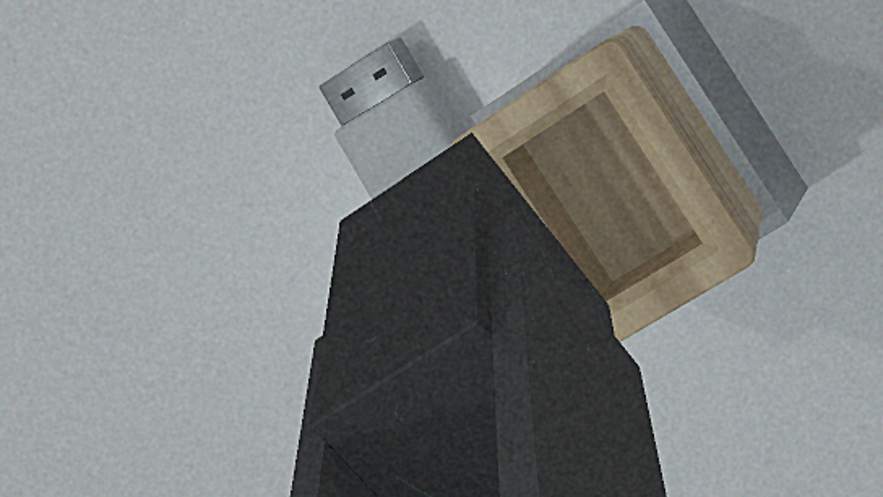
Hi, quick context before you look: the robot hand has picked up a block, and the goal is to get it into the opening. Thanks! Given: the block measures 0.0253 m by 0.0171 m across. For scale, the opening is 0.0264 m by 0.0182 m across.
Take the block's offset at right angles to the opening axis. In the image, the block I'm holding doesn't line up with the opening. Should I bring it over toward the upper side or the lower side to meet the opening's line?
lower
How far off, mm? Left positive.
5 mm
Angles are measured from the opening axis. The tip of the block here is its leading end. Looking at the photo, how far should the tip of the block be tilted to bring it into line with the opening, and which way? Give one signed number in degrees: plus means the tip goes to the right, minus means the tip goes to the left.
13°
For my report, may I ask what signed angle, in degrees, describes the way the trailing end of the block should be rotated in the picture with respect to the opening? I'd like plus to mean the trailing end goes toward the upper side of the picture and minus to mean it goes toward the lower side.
+16°
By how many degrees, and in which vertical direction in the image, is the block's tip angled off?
16° up
